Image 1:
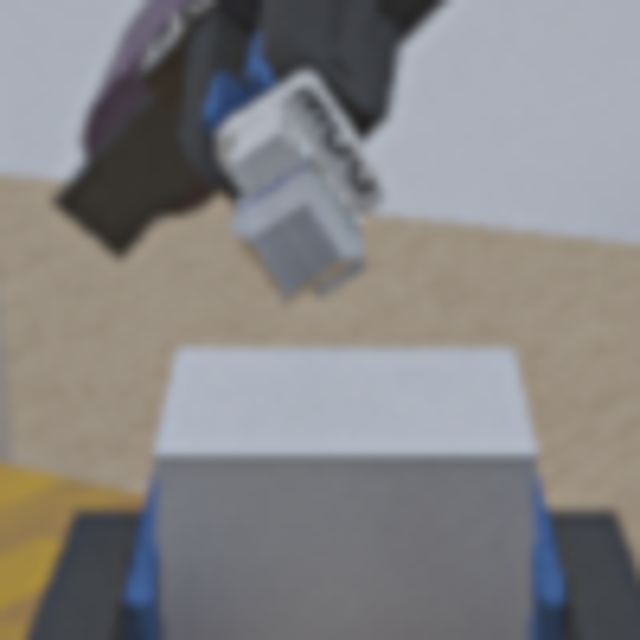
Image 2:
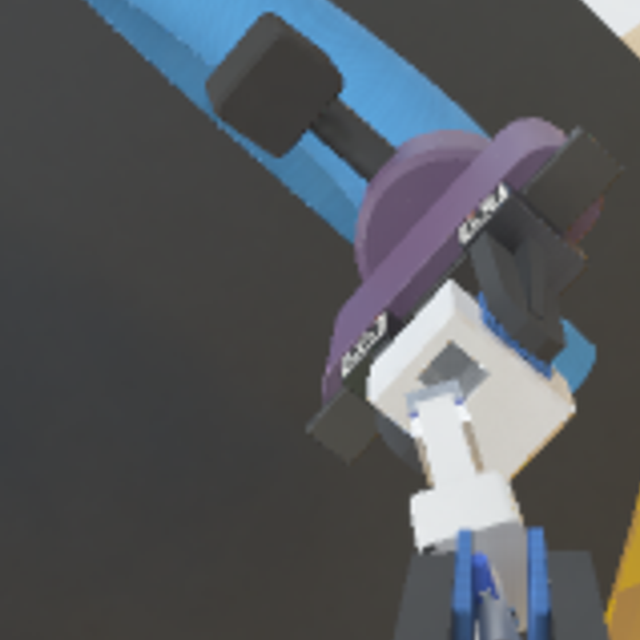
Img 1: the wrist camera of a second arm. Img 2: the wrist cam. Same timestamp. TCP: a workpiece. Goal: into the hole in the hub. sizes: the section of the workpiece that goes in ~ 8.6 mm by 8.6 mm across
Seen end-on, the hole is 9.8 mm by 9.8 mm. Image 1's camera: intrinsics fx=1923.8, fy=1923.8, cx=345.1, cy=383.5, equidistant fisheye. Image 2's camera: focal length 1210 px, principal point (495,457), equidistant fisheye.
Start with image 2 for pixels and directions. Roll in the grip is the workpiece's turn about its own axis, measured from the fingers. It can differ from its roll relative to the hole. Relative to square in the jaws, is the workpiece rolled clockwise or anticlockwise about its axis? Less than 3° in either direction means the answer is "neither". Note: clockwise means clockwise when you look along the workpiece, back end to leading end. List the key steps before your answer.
Across its leading end, its midline runs from (418,408) to (454,398)
Square in the fingers, that would run from (417,404) to (455,402)
So it's rolled about 13° anticlockwise
=> Anticlockwise

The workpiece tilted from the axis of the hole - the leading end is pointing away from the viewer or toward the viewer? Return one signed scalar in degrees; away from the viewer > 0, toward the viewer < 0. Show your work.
Leading end at (436,403)
50 mm back along its center line: (479,566)
If it were straight, that would be at (443,547)
The difference has a component of 22.7 px away from the viewer
At about 7.18 px/mm, that's 22.7 / 7.18 = 3.2 mm
Its back end leans asin(3.2 / 50) = 4° that way, so its leading end points toward the viewer
=> -4

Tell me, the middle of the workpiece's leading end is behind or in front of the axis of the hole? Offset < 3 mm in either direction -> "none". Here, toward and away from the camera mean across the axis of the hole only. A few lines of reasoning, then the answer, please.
Image 2: leading end at (436,403), hole at (453,376)
Image 1: leading end at (297,248), hole at (315,457)
Let g be the gap along the axis, d the offset away from image 2's camera, and s the offset to the right in image 2
s ≈ -3.3 mm
In image 2 it looks 4.1 mm out along the axis: 0.33 g + 0.94 d + 0.02 s = 4.1
In image 1 it looks 18.3 mm out along the axis: 0.4 g - 0.63 d - 0.67 s = 18.3
Solving: g = 30.4 mm, d = -6.2 mm
=> In front

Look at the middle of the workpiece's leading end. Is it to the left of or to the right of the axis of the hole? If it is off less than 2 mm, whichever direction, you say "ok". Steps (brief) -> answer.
Leading end at (436,403), hole at (453,376)
Gap along the axis ≈ 30.3 mm
Pushed straight in, it lands at (433,345)
Its miss has a component of 17.7 px to the left
Scale that way ≈ 5.4 px/mm
Offset = 17.7 / 5.4 = 3.3 mm
=> Left

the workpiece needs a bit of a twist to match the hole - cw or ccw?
ccw

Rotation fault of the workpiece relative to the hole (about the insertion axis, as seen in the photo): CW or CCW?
CW

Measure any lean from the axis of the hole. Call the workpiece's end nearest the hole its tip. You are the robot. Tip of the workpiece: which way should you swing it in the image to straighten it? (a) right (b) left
a

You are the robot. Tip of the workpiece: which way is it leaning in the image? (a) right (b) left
b

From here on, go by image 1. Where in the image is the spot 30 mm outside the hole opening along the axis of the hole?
(320,321)

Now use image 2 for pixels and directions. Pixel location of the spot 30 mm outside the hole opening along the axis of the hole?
(459,437)

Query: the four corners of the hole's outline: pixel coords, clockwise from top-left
(451,340), (490,373), (455,410), (416,378)

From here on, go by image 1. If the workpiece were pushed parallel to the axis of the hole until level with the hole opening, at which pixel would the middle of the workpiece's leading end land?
(287,372)

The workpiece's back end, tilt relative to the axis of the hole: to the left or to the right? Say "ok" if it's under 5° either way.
ok
